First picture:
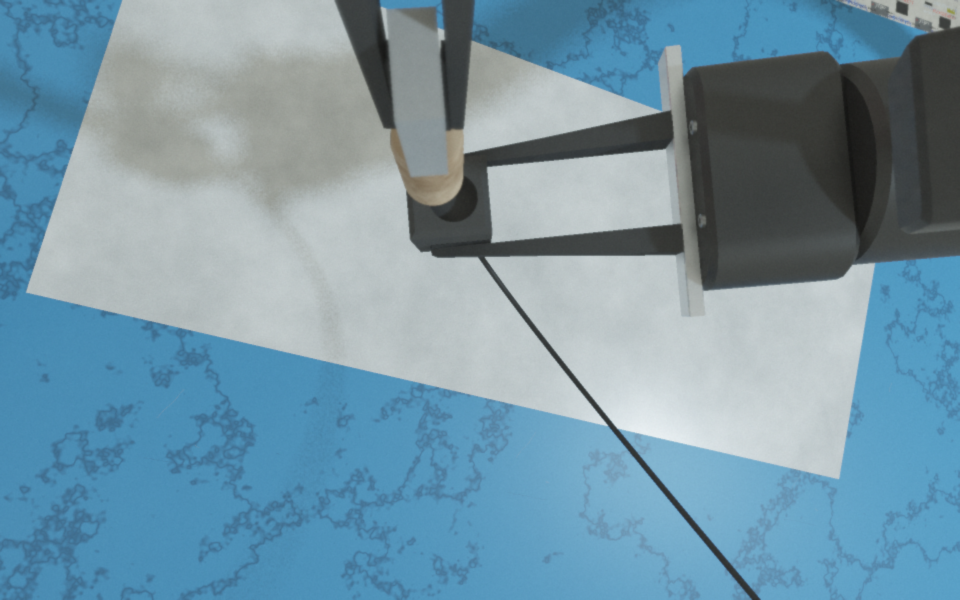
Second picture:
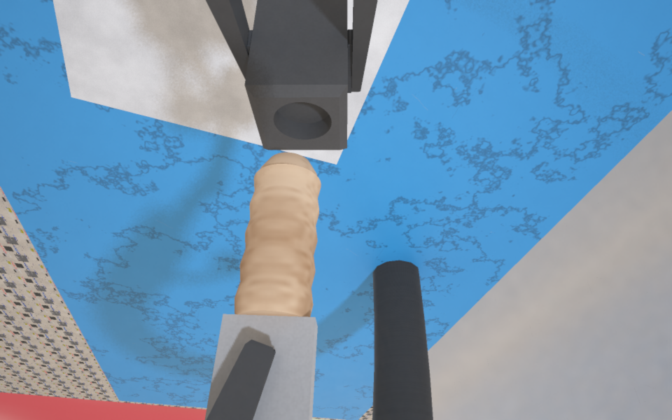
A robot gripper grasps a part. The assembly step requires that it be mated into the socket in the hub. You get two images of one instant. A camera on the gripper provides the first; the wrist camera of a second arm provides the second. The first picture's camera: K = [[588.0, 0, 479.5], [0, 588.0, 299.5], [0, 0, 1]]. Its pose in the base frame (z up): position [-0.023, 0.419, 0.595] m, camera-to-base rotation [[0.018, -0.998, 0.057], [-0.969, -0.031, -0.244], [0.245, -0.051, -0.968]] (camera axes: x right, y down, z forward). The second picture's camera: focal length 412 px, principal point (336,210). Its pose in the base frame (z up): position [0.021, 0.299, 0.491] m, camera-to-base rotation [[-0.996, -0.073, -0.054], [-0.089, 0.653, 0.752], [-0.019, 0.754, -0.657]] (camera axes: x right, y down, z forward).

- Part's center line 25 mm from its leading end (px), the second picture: (281,238)
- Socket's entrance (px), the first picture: (453,197)
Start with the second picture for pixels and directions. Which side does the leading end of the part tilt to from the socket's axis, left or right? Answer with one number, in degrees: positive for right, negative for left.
+2
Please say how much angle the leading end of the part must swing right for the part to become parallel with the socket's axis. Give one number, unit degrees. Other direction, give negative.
-2
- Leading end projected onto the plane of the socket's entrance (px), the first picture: (435,188)
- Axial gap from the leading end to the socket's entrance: 12 mm
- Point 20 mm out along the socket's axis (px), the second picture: (299,177)
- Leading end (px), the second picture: (289,165)
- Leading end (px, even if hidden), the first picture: (433,180)
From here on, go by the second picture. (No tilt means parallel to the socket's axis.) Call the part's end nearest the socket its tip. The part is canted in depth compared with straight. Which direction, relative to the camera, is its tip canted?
Away from the camera
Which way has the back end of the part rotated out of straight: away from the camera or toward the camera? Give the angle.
Toward the camera, 2°
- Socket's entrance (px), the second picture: (302,122)
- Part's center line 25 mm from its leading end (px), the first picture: (430,159)
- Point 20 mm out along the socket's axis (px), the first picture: (450,185)
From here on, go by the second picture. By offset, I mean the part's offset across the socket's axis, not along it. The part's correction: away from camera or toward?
Toward the camera.
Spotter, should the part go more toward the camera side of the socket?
Yes
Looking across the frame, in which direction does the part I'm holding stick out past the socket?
To the left.
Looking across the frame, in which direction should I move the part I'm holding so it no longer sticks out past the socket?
To the right.
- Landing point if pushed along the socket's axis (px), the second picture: (292,134)
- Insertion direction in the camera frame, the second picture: [0.01, -0.89, 0.45]
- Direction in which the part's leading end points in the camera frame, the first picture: [-0.04, 0.06, 1.00]
